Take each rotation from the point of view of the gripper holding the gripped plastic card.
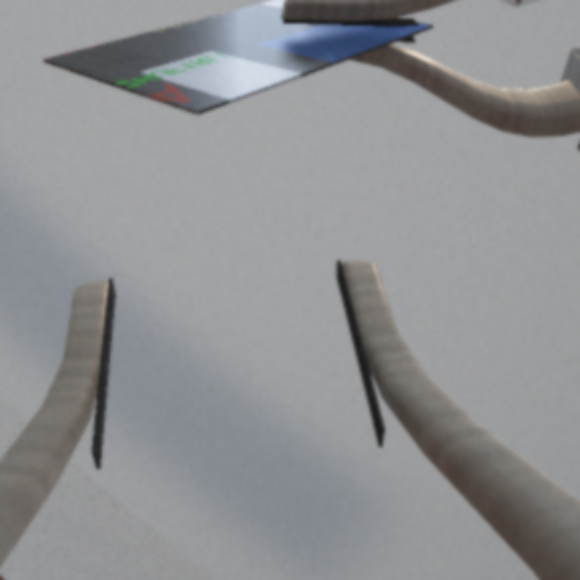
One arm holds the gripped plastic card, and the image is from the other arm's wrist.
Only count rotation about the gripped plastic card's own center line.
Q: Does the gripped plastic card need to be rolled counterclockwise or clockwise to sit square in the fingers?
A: counterclockwise
